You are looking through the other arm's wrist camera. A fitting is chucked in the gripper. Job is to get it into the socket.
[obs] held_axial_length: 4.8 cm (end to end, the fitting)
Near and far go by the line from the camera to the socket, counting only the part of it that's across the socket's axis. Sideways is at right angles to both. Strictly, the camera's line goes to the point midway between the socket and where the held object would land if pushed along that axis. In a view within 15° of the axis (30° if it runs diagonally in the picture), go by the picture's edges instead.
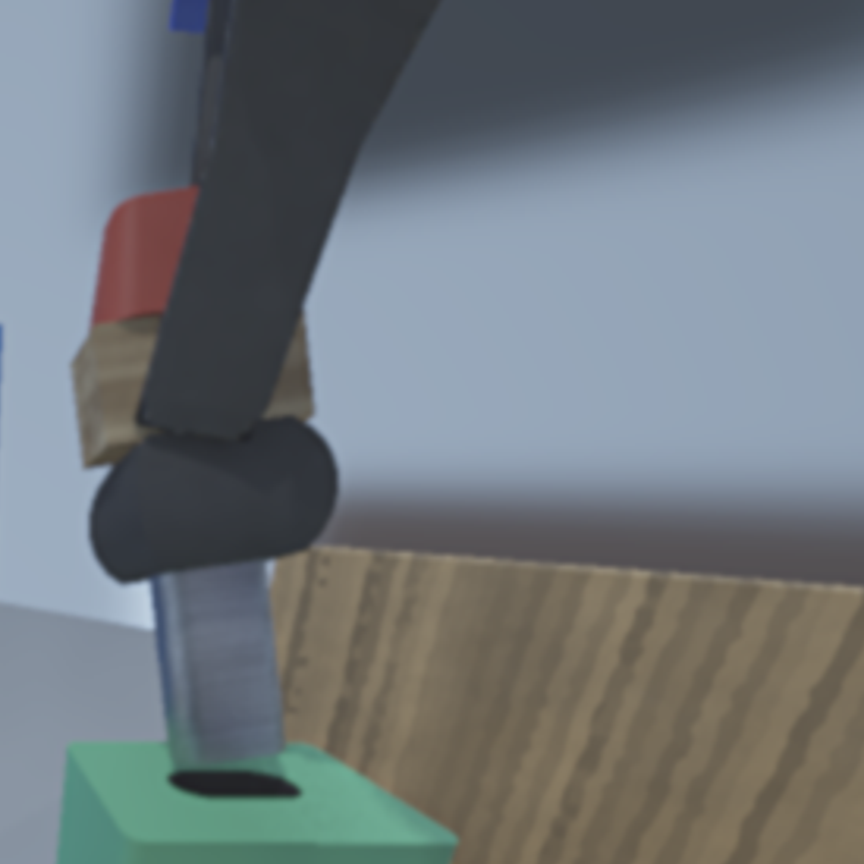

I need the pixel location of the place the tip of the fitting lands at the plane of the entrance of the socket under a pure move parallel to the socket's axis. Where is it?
[223, 775]

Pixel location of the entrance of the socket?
[233, 784]

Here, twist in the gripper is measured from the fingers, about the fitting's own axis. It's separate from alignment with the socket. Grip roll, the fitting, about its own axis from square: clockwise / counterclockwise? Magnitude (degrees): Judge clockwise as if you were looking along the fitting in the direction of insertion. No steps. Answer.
Counterclockwise, 20°

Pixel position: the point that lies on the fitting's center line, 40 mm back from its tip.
[176, 306]

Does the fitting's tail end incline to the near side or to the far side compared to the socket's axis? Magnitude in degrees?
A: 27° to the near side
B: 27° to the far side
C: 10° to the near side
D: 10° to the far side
D

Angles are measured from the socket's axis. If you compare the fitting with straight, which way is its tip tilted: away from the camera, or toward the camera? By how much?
Toward the camera, 10 degrees

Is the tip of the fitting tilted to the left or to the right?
The tip is tilted to the right.

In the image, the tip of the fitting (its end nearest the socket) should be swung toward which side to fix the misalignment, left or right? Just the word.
left

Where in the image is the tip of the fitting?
[227, 756]

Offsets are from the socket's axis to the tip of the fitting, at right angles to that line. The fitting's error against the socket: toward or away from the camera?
Away

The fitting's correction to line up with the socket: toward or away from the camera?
Toward

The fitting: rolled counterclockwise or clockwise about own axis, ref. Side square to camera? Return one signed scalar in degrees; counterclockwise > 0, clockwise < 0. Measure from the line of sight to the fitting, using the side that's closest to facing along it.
26

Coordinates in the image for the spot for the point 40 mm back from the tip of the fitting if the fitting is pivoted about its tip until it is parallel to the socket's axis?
[320, 239]

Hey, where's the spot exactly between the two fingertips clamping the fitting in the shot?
[180, 437]

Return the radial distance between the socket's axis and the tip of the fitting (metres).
0.0019 m
